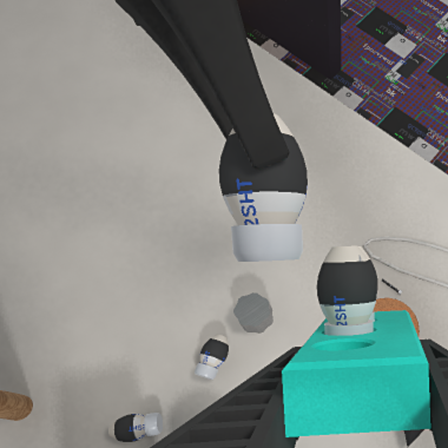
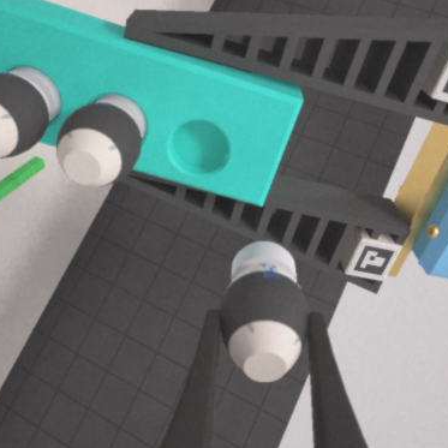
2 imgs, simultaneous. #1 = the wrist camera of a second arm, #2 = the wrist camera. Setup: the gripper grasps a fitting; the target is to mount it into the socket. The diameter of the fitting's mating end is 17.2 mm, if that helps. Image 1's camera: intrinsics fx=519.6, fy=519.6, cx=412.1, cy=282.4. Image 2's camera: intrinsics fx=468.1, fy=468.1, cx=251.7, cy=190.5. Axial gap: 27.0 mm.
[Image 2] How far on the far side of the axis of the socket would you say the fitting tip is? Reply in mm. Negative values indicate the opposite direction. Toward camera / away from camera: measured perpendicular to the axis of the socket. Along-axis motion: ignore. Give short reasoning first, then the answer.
Image 2: leading end at (263, 263), socket at (198, 149)
Image 1: leading end at (269, 260), socket at (343, 344)
Let g be the gap along the axis, d the offset away from image 2's camera, and s the offset to the right in image 2
s ≈ 22.2 mm
In image 2 it looks 25.4 mm out along the axis: 0.41 g + 0.9 d - 0.17 s = 25.4
In image 1 it looks 22.2 mm out along the axis: 0.98 g - 0.02 d - 0.18 s = 22.2
Solving: g = 27.1 mm, d = 20.1 mm
Answer: +20.1

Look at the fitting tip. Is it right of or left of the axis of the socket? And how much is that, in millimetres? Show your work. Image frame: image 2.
Leading end at (263, 263), socket at (198, 149)
Gap along the axis ≈ 27.0 mm
Pushed straight in, it lands at (262, 213)
Its miss has a component of 70.3 px right
Scale that way ≈ 3.16 px/mm
Offset = 70.3 / 3.16 = 22.2 mm
Answer: 22.2 mm right

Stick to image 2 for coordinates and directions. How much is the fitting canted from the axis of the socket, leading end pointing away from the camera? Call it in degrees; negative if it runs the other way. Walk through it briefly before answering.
Leading end at (263, 263)
30 mm back along its center line: (264, 346)
If it were straight, that would be at (264, 346)
The difference has a component of 0.0 px away from the camera
At about 3.31 px/mm, that's 0.0 / 3.31 = 0.0 mm
Its back end leans asin(0.0 / 30) = 0° that way
Answer: 0
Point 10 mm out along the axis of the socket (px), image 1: (342, 311)
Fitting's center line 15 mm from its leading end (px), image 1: (265, 200)
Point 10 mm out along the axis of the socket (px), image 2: (194, 163)
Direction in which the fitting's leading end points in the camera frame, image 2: [0.01, -0.47, 0.88]
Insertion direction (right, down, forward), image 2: [0.01, -0.47, 0.88]
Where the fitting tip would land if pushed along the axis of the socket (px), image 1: (275, 365)

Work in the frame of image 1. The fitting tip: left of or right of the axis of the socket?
Left

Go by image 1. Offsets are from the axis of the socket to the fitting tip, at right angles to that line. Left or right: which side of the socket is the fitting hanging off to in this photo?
left
